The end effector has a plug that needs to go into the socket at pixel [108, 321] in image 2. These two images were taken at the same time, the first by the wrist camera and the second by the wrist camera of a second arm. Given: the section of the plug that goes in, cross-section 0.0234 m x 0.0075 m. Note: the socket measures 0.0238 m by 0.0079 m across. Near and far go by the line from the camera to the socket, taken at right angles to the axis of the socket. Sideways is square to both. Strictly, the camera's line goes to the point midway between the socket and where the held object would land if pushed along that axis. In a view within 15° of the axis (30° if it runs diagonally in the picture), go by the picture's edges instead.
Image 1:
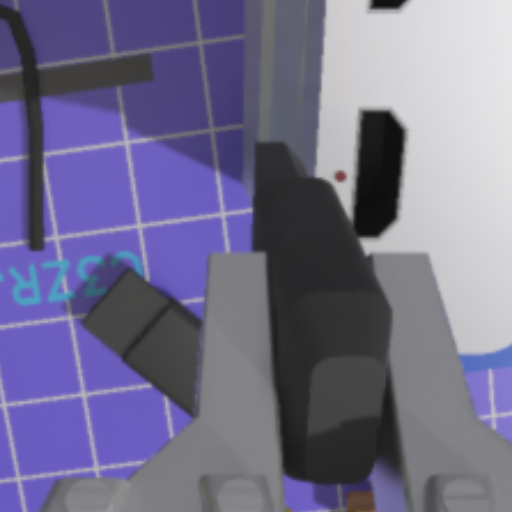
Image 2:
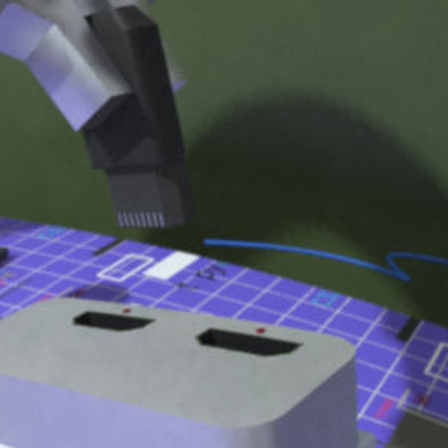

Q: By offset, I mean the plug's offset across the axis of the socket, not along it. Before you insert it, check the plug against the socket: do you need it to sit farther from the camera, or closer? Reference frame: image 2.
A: Closer
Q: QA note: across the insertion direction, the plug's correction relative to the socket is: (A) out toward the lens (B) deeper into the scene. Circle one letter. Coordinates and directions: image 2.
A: A
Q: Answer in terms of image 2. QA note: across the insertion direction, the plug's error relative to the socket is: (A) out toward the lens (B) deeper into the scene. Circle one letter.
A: B
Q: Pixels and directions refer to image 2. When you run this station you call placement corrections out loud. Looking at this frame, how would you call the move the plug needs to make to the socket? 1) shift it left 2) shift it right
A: 1
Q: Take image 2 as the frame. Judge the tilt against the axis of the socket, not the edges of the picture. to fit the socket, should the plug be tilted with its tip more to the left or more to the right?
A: left
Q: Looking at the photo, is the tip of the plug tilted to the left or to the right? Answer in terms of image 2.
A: To the right.
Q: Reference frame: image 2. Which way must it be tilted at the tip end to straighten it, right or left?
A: left
